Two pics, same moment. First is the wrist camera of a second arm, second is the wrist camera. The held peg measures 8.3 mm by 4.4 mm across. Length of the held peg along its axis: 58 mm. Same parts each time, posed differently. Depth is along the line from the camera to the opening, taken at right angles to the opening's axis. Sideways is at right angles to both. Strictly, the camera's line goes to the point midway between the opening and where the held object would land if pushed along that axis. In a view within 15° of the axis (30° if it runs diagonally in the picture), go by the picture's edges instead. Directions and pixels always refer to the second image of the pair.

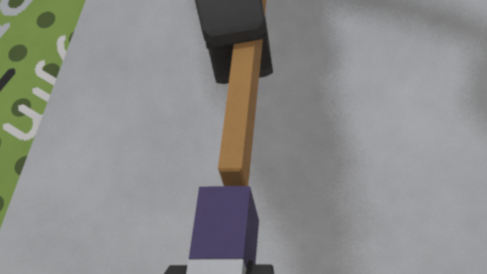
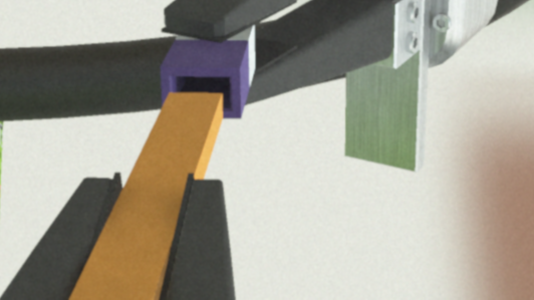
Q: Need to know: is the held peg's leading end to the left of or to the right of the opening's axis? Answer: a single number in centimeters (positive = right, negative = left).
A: 0.0
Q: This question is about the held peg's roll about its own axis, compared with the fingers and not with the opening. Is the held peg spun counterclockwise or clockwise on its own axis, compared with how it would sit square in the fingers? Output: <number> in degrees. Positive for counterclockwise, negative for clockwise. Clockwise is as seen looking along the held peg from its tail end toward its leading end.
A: 0
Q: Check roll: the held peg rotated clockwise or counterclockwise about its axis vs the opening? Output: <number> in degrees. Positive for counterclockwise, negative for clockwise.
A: 0
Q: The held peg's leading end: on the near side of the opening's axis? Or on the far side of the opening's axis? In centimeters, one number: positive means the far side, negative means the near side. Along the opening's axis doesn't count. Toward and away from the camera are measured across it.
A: 0.0
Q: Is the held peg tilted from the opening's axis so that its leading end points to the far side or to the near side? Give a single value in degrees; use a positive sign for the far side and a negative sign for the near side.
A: 0
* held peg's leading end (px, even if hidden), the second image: [196, 104]
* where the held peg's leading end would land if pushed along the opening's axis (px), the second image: [201, 93]

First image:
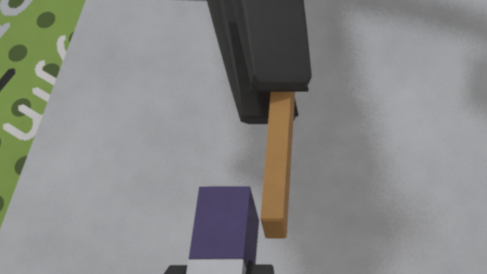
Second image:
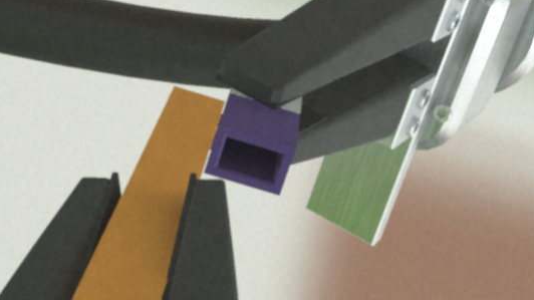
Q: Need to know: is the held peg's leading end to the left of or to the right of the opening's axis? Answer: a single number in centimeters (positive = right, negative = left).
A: -1.1
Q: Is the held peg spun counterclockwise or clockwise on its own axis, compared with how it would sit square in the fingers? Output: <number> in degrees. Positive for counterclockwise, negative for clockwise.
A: -17
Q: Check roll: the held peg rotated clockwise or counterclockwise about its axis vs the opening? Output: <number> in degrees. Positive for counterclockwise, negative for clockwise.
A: 0
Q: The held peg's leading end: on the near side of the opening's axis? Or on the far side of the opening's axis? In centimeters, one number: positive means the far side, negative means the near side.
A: -0.7
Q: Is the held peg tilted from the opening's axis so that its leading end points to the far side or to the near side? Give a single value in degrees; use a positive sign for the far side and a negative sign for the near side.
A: 0
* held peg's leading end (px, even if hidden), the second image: [196, 104]
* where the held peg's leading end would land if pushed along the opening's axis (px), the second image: [196, 104]

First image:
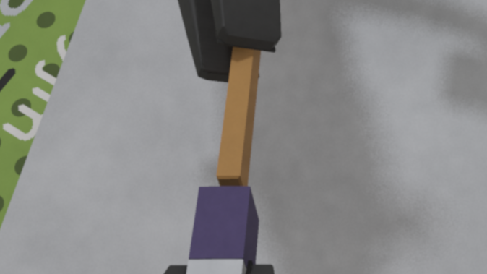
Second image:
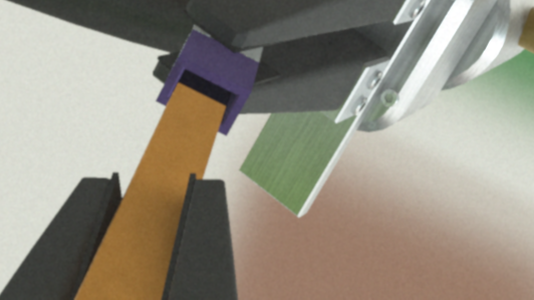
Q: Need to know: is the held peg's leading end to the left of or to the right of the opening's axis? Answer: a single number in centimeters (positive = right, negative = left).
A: -0.1
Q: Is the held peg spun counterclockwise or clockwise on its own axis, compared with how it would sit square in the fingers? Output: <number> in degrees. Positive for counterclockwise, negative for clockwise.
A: -28
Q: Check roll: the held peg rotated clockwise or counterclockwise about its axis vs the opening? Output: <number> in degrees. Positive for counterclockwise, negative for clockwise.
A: 0
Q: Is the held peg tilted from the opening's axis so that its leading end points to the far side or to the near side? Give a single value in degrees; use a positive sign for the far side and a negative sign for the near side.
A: 0
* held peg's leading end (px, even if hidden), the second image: [196, 104]
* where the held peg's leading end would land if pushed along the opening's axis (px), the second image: [199, 96]

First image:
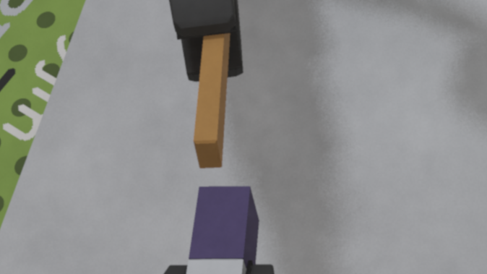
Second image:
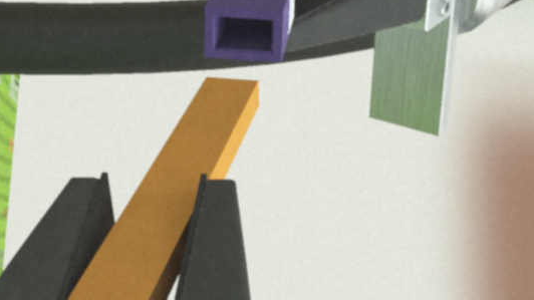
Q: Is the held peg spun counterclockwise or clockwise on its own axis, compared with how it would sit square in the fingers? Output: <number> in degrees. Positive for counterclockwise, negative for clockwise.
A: 0
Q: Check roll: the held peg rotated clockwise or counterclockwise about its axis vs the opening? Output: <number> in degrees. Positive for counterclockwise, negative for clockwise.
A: 3
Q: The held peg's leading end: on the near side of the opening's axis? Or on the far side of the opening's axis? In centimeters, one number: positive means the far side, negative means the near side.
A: 0.5
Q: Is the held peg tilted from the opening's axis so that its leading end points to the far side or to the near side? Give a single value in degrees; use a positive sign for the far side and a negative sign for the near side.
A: -6
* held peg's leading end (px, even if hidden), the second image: [233, 89]
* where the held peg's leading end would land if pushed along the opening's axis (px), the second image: [242, 64]

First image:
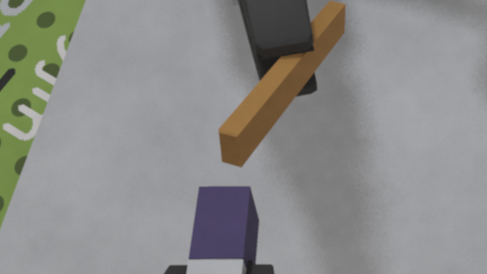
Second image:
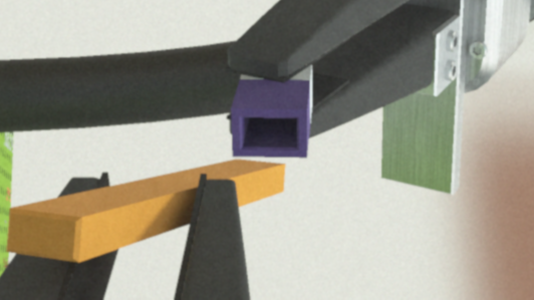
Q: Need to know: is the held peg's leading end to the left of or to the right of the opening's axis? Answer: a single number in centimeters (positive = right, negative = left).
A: 0.0
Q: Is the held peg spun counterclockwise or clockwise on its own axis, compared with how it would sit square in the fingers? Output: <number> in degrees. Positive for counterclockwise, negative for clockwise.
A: -3
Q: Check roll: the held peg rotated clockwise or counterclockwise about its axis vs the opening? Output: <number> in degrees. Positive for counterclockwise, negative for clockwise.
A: 0
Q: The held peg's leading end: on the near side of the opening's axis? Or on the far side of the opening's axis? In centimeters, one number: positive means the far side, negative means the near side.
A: 0.2
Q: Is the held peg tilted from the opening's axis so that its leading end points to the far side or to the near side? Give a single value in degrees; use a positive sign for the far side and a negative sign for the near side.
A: 18
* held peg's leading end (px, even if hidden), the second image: [260, 174]
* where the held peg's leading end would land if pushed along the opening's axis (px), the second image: [267, 141]
